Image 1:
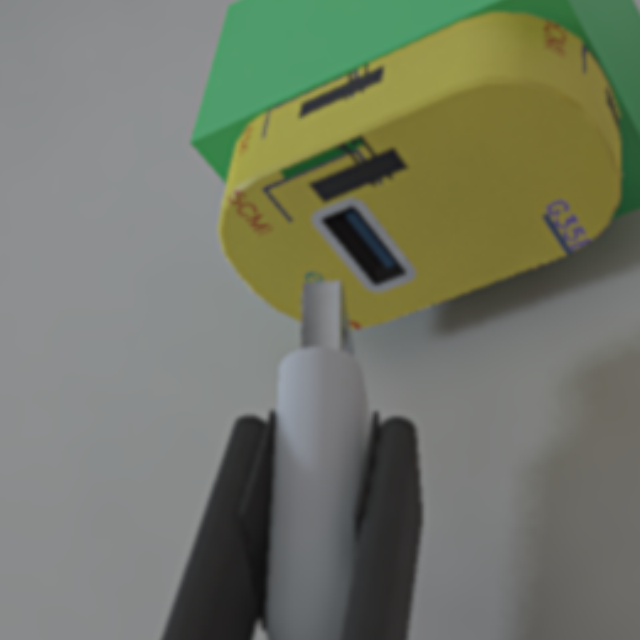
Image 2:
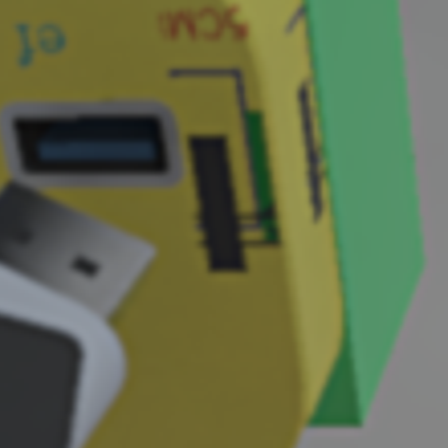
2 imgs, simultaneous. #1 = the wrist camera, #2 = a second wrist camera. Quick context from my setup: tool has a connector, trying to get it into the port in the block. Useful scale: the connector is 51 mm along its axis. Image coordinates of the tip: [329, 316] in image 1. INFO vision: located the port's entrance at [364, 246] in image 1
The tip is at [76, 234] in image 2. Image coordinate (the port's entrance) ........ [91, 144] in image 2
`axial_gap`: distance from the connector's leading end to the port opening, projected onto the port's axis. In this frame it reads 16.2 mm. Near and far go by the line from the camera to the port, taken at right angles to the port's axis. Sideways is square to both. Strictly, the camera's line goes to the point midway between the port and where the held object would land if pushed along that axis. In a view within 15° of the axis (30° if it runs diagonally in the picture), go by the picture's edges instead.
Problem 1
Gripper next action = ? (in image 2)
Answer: Tilt the connector's tail end 2 degrees to the right and 6 degrees nearer to the camera, pivoting on its tip. Turn it 27 degrees anticlockwise, as seen from its tail end. Shift the connector 0.3 cm to the left and 0.3 cm further from the camera. Then slide it straight in.
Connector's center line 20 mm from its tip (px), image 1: [325, 452]
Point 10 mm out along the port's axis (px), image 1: [357, 301]
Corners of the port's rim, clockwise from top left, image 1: [319, 218], [354, 204], [408, 273], [374, 286]
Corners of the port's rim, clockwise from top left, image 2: [10, 115], [161, 113], [171, 173], [23, 175]
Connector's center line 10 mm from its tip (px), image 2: [19, 306]
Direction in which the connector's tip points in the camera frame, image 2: [0.31, -0.59, 0.75]
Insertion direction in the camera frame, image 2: [0.22, -0.56, 0.80]
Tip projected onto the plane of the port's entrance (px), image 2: [140, 139]
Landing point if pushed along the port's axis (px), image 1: [343, 224]
